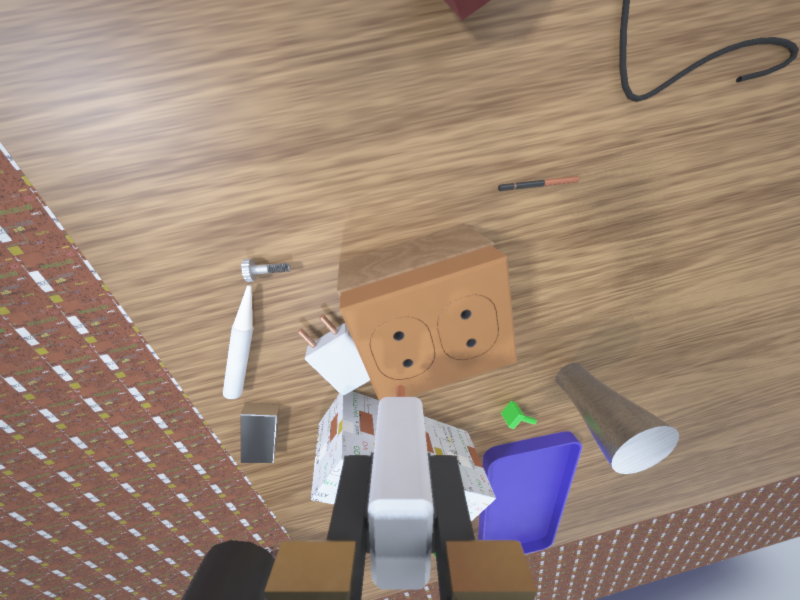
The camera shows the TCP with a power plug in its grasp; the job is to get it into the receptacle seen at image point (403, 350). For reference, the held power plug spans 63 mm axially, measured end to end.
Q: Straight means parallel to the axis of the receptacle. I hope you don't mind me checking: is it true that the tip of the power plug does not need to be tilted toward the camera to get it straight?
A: No
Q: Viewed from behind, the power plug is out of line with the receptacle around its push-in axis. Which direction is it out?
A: Clockwise
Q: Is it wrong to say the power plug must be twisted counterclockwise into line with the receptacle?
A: No
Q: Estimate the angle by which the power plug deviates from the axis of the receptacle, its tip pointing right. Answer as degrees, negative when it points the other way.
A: 7
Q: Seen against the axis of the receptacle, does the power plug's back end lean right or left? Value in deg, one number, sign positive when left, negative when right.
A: 7
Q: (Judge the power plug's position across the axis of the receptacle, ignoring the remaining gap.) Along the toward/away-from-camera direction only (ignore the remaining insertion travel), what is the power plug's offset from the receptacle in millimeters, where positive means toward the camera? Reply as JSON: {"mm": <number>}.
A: {"mm": -15}
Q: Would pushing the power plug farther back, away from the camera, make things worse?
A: Yes
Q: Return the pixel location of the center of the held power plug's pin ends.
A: [400, 404]
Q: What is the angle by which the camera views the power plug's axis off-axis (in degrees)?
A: 39 deg
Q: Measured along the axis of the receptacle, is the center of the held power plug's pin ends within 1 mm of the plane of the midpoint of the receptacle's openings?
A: no
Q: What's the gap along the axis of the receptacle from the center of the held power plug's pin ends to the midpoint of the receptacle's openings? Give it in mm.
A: 21 mm
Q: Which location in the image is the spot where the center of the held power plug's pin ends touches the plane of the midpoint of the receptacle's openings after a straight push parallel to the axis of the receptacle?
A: [394, 375]
